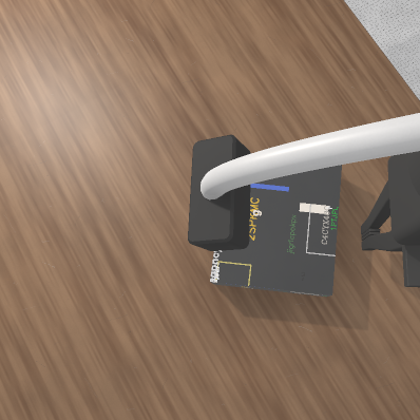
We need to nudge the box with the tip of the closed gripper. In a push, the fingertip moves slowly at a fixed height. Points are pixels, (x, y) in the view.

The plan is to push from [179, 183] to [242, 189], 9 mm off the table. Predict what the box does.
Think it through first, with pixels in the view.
In the view, it goes mostly right.
The center of mass is at [277, 224].
The push's line passes above the center of mass.
Pushing right, above the center of mass, turns it clockwise.
Answer: It slides, and turns clockwise by about 5° (seen from above).
